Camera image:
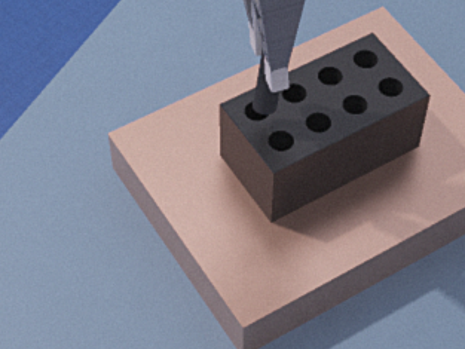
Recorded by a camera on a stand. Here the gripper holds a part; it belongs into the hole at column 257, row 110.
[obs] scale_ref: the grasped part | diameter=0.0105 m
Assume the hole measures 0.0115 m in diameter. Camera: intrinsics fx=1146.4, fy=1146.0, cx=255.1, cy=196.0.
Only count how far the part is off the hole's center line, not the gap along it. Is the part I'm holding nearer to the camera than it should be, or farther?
It's nearer than it should be.

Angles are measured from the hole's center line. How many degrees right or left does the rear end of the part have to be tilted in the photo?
6° left.

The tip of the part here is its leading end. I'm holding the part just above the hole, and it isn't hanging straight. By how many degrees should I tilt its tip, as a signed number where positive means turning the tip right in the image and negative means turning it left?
6°

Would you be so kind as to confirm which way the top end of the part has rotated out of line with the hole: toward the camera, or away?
Away

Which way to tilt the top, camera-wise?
Toward the camera.

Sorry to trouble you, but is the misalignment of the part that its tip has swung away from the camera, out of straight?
No

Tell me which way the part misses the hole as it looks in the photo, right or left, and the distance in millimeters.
Right, 3.2 millimeters

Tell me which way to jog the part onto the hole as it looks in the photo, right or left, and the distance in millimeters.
Left, 3.2 millimeters

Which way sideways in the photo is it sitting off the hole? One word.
right
